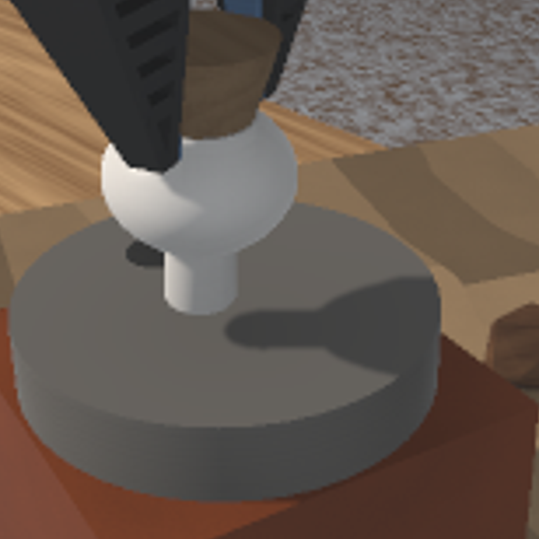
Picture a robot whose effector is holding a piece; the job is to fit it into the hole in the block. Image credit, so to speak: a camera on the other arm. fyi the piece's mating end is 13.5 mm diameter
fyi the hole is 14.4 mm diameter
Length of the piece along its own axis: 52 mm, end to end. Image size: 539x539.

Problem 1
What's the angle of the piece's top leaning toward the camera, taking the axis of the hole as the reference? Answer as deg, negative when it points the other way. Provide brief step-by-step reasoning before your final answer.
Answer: If it were straight, the piece would be seen about 58° from end-on
It's seen about 57° from end-on
Its top leans 58 - 57 = 1° toward the camera, so its tip points away from the camera
Final answer: 1

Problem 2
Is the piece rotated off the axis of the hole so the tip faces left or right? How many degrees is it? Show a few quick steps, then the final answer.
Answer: Tip at (200, 296)
50 mm back along its center line: (198, 47)
If it were straight, that would be at (188, 46)
The difference has a component of 9.8 px right
At about 5.85 px/mm, that's 9.8 / 5.85 = 1.7 mm
Its top leans asin(1.7 / 50) = 2° that way, so its tip points left
Final answer: Left, 2 degrees

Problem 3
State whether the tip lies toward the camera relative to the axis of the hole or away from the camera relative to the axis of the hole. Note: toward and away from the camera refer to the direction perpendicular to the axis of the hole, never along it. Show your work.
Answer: Tip at (200, 296), hole at (158, 251)
Gap along the axis ≈ 7.8 mm
Pushed straight in, it lands at (201, 330)
Its miss has a component of 81.7 px toward the camera
Scale that way ≈ 2.53 px/mm
Offset = 81.7 / 2.53 = 32.3 mm
Final answer: Toward

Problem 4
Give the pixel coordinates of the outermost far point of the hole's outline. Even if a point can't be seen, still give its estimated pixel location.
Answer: (157, 235)

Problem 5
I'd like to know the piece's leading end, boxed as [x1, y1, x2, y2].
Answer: [166, 278, 233, 314]

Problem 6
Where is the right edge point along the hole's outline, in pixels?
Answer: (191, 249)

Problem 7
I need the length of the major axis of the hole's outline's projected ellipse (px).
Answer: 66 px

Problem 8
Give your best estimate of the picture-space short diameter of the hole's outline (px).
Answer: 32 px

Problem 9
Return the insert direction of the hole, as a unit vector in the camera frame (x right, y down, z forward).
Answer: [0.05, 0.90, 0.44]

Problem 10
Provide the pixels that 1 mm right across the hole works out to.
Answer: 4.6

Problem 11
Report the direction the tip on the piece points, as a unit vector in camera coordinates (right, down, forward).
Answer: [0.02, 0.89, 0.46]

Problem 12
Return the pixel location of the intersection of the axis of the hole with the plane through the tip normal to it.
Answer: (156, 219)
